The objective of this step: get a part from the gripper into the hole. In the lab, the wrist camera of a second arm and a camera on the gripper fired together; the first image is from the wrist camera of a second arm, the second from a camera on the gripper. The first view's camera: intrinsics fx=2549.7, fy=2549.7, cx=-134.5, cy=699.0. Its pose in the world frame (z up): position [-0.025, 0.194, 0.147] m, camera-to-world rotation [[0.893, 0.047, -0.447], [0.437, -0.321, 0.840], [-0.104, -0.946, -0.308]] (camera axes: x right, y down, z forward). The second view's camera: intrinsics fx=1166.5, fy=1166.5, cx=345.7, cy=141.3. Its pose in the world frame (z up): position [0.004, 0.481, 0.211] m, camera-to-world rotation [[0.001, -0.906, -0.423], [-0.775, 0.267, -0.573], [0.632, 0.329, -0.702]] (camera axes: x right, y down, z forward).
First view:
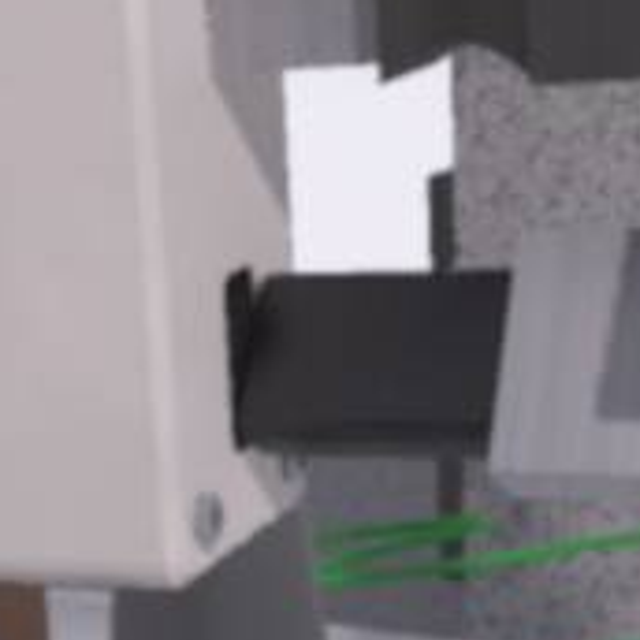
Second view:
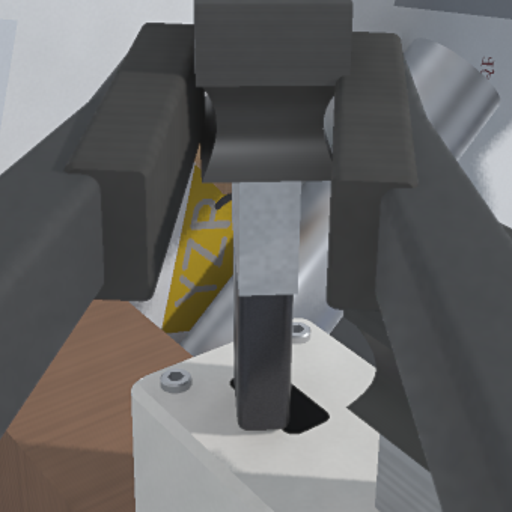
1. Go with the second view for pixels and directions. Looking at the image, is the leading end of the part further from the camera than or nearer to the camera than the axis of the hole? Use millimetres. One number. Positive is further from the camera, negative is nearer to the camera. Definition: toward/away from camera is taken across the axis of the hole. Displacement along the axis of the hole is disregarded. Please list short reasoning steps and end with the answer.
The second view: tip at (260, 397), hole at (278, 399)
The first view: tip at (261, 364), hole at (242, 359)
Let g be the gap along the axis, d the offset away from the second view's camera, and s the offset to the right in the second view
s ≈ -2.5 mm
In the second view it looks 0.2 mm out along the axis: 0.81 g + 0.58 d + 0.01 s = 0.2
In the first view it looks 0.5 mm across the axis (down is positive): 0.91 d - 0.41 s = 0.5
Solving: g = 0.7 mm, d = -0.6 mm
=> -0.6
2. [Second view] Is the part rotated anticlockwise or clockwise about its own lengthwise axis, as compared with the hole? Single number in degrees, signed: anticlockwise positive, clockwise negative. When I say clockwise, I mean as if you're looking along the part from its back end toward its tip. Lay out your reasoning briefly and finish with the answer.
Across its tip, its midline runs from (236, 398) to (285, 396)
Matched to the hole, that would run from (240, 405) to (280, 388)
So it's rolled about 32° clockwise
=> -32
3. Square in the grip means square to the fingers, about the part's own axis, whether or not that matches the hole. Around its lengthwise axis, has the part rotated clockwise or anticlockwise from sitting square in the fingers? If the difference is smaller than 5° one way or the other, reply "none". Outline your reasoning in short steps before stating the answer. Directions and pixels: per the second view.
Across its tip, its midline runs from (236, 398) to (285, 396)
Square in the fingers, that would run from (236, 396) to (285, 398)
So it's rolled about 8° anticlockwise
=> anticlockwise
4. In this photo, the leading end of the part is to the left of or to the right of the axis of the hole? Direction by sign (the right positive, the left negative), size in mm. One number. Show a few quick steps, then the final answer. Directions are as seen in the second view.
Tip at (260, 397), hole at (278, 399)
Gap along the axis ≈ 0.8 mm
Pushed straight in, it lands at (260, 401)
Its miss has a component of 17.9 px to the left
Scale that way ≈ 7.25 px/mm
Offset = 17.9 / 7.25 = 2.5 mm
=> -2.5
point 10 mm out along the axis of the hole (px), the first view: (353, 359)
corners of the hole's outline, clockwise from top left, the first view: (221, 276), (253, 261), (263, 438), (232, 458)
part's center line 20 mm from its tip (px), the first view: (485, 364)
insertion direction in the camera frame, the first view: [-0.87, -0.06, 0.49]
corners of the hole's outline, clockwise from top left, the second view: (224, 381), (266, 363), (335, 417), (291, 438)
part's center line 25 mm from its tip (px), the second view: (263, 236)
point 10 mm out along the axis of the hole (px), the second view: (280, 337)
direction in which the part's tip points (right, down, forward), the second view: [-0.04, 0.92, 0.39]
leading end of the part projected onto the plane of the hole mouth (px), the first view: (253, 364)
